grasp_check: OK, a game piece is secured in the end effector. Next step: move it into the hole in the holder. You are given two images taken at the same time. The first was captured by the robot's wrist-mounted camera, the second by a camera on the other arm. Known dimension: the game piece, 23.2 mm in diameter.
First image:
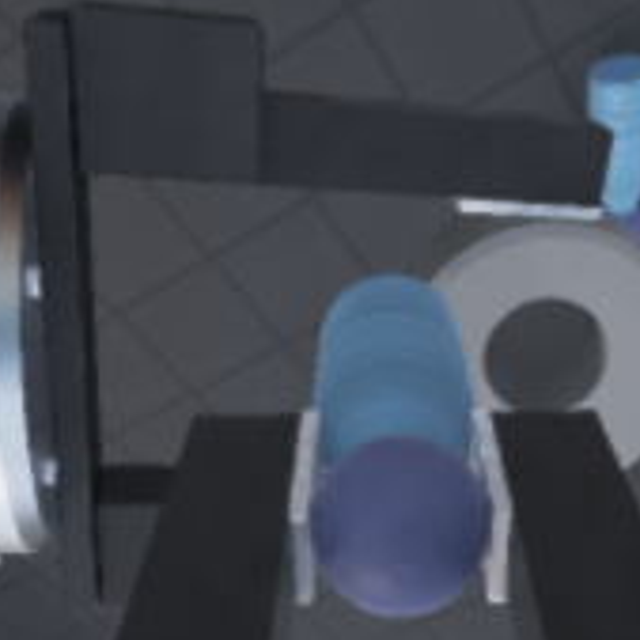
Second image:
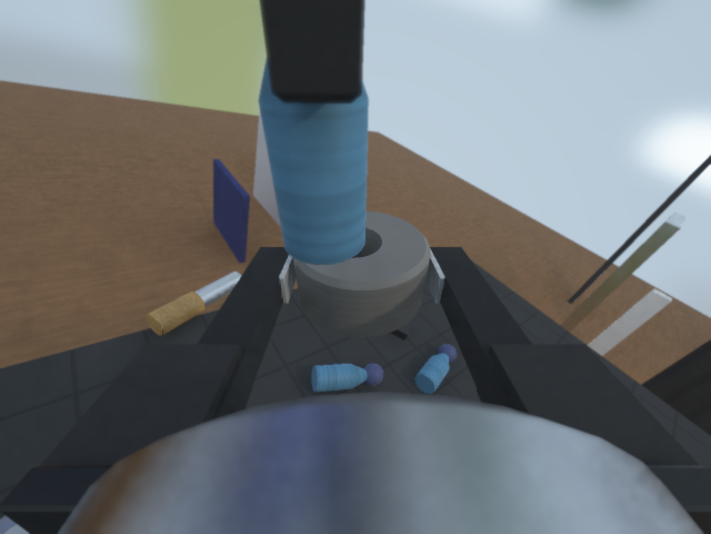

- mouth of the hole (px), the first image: x=545, y=358
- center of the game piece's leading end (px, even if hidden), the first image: x=390, y=341
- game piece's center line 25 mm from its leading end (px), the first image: x=393, y=400
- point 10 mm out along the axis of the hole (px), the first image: x=554, y=378
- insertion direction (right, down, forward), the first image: [-0.03, -0.49, 0.87]
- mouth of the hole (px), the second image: x=353, y=240
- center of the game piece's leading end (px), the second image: x=325, y=241
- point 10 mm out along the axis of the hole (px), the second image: x=353, y=219
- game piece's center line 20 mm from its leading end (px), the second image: x=320, y=173
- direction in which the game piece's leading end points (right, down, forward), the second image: [0.00, 0.79, 0.61]
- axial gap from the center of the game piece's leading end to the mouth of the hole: 19.5 mm
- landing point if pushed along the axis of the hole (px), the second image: x=328, y=291
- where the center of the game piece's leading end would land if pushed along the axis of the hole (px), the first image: x=388, y=304
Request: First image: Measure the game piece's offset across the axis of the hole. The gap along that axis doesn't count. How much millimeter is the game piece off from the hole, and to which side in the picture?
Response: 26.0 mm to the left
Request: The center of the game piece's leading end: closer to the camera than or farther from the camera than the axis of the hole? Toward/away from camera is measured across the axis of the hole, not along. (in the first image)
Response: closer
